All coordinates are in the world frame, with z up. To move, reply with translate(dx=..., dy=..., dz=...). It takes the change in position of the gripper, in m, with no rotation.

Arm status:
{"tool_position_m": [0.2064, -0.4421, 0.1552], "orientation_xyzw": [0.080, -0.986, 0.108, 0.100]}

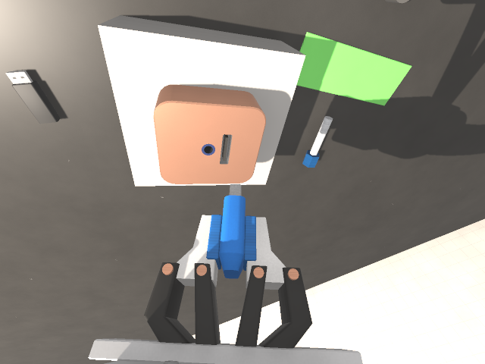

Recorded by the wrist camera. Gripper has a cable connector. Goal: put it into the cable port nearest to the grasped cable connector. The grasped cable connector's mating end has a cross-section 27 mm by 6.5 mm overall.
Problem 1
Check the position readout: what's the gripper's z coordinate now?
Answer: 0.1552 m
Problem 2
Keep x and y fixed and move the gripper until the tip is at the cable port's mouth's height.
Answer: translate(dx=0.0000, dy=0.0000, dz=-0.0472)
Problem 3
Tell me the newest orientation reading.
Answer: [0.080, -0.986, 0.108, 0.100]
